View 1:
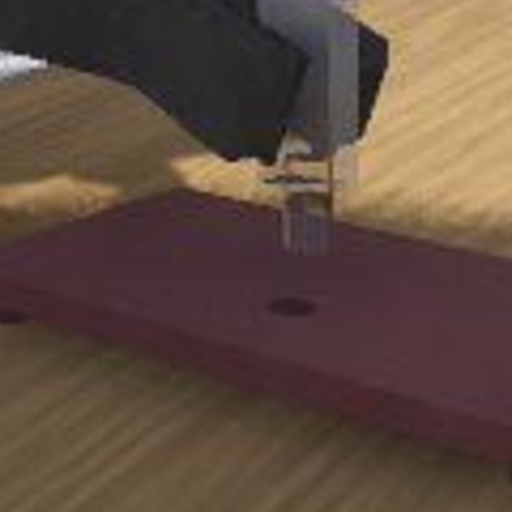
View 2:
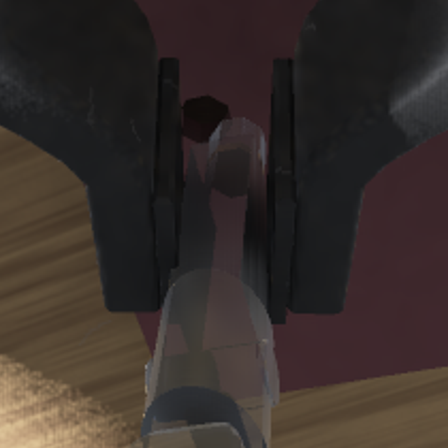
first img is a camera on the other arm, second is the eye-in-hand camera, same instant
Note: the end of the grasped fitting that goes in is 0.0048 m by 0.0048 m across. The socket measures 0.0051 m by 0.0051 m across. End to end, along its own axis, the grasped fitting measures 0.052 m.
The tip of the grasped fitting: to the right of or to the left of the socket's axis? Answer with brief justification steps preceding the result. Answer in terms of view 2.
Tip at (238, 140), socket at (204, 120)
Gap along the axis ≈ 5.7 mm
Pushed straight in, it lands at (239, 107)
Its miss has a component of 34.7 px to the right
Scale that way ≈ 10.5 px/mm
Offset = 34.7 / 10.5 = 3.3 mm
Answer: right

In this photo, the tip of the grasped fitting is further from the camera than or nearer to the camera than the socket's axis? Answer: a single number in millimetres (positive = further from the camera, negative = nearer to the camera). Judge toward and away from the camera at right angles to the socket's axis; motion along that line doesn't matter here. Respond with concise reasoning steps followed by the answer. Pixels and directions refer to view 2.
View 2: tip at (238, 140), socket at (204, 120)
View 1: tip at (308, 247), socket at (292, 307)
Let g be the gap along the axis, d the offset away from view 2's camera, and s the offset to the right in view 2
s ≈ 3.3 mm
In view 2 it looks 1.5 mm out along the axis: 0.53 g + 0.85 d - 0.02 s = 1.5
In view 1 it looks 6.5 mm out along the axis: 0.95 g - 0.25 d + 0.21 s = 6.5
Solving: g = 5.7 mm, d = -1.7 mm
Answer: -1.7

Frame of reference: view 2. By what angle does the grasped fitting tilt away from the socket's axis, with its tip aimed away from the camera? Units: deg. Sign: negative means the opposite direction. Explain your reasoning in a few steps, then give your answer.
Tip at (238, 140)
30 mm back along its center line: (215, 354)
If it were straight, that would be at (228, 364)
The difference has a component of 9.1 px nearer to the camera
At about 10.07 px/mm, that's 9.1 / 10.07 = 0.9 mm
Its back end leans asin(0.9 / 30) = 2° that way, so its tip points further from the camera
Answer: 2

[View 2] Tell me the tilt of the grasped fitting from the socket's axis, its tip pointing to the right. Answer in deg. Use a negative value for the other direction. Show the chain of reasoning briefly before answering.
Tip at (238, 140)
30 mm back along its center line: (215, 354)
If it were straight, that would be at (228, 364)
The difference has a component of 13.4 px to the left
At about 13.74 px/mm, that's 13.4 / 13.74 = 1.0 mm
Its back end leans asin(1.0 / 30) = 2° that way, so its tip points to the right
Answer: 2

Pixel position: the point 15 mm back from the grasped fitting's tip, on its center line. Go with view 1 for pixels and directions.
(308, 110)

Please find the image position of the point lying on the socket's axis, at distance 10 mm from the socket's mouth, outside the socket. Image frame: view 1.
(296, 216)

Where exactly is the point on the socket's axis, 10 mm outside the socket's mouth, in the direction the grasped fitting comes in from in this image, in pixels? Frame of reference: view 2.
(199, 179)

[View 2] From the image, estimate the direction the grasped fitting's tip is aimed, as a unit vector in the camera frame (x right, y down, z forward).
[0.07, -0.66, 0.75]

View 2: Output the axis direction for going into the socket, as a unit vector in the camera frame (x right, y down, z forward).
[0.04, -0.68, 0.73]

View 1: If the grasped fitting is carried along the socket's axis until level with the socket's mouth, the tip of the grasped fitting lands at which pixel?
(306, 297)

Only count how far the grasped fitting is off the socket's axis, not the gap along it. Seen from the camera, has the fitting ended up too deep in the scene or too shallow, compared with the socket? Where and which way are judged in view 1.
Too deep

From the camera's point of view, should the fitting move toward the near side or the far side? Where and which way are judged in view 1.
Toward the near side.
